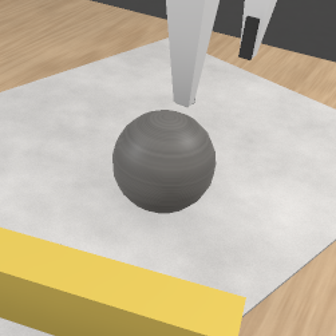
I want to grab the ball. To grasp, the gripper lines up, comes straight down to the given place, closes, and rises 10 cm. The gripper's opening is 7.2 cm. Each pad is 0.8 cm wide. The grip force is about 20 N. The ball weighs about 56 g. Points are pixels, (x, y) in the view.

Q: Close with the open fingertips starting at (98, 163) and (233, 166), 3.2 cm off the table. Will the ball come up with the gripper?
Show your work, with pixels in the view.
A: Way in: clear.
The fingers overlap it by 2.4 cm from their tips.
Width at the pads: 5.4 cm
Once gripped, the pads press on it about 15° from head-on.
Weight: about 56 g
Center of mass: (163, 161), 0.8 cm horizontally from the middle of where it's gripped
The pads can hold that.
Answer: Yes
